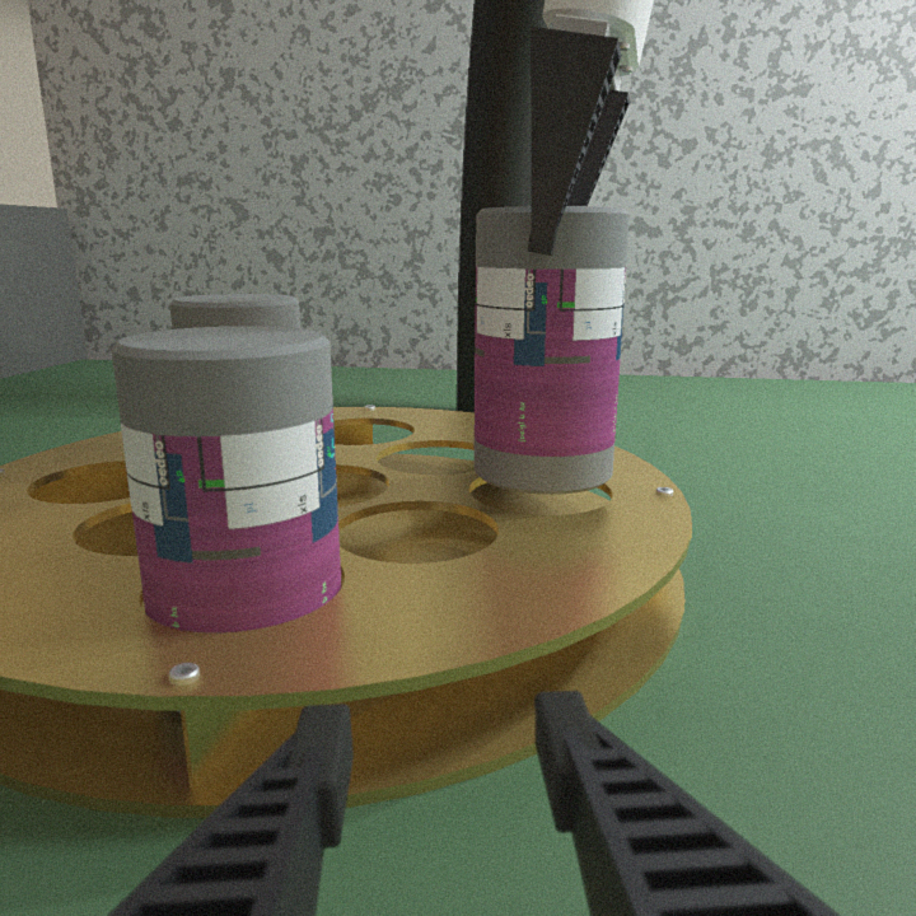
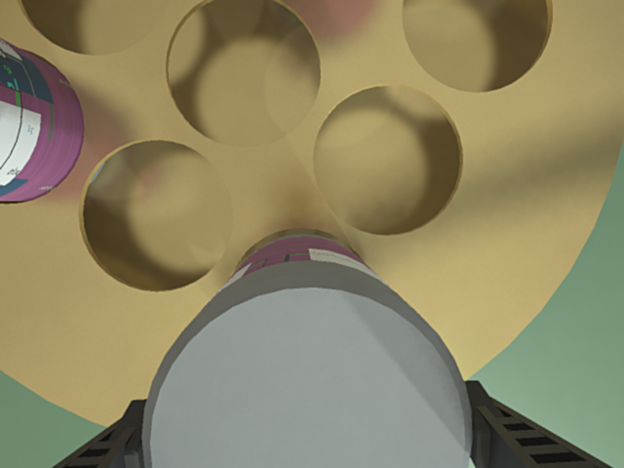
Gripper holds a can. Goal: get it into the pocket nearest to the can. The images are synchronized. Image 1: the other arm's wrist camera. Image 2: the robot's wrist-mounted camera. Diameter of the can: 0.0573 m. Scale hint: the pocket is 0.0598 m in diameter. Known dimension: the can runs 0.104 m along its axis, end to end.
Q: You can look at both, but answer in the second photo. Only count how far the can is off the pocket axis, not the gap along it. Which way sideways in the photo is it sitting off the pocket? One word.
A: right
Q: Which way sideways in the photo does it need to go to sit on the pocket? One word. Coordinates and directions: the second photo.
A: left
